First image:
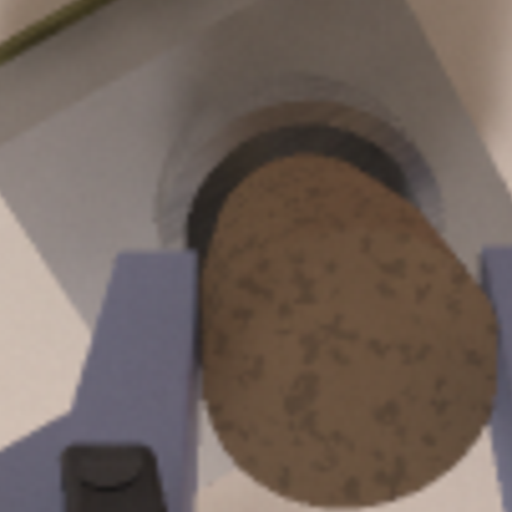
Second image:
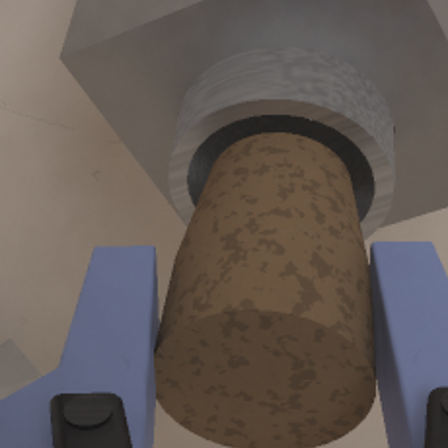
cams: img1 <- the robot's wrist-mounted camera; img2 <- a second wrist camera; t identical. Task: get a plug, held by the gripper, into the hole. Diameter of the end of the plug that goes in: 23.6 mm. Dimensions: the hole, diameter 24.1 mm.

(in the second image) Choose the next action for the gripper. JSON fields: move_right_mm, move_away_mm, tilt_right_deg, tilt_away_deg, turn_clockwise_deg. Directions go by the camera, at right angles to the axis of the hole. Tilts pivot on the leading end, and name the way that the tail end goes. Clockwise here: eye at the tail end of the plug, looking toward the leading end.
{"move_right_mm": 0.0, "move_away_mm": 0.2, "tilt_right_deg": 0, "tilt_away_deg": 0, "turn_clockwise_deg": 0}
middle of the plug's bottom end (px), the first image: (305, 242)
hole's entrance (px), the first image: (304, 240)
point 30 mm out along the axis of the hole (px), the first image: (349, 360)
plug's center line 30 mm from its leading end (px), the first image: (350, 362)
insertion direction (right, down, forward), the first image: [-0.12, -0.29, 0.95]
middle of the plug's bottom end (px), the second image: (280, 186)
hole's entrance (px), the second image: (280, 186)
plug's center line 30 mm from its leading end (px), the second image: (263, 370)
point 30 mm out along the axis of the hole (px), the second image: (264, 370)
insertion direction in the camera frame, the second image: [0.08, -0.68, 0.73]
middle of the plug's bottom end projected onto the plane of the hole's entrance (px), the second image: (280, 185)
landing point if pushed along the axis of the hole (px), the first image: (304, 241)
